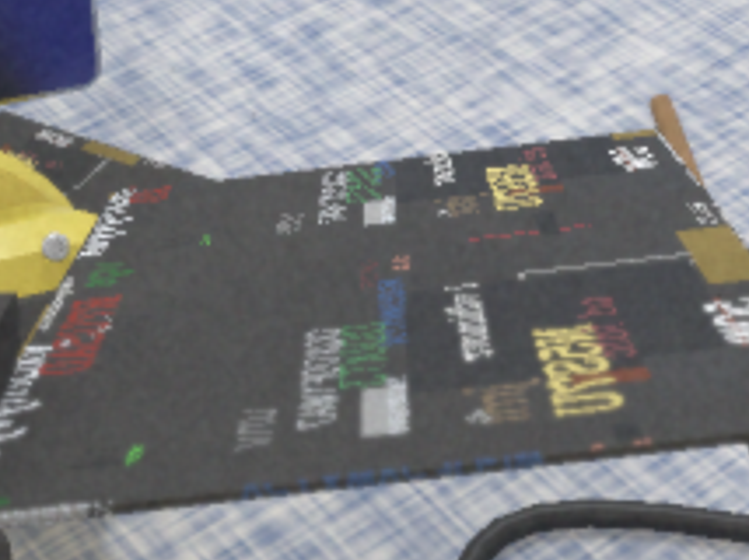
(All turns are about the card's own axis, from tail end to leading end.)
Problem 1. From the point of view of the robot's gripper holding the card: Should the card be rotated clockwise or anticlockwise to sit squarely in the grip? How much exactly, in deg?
7° clockwise
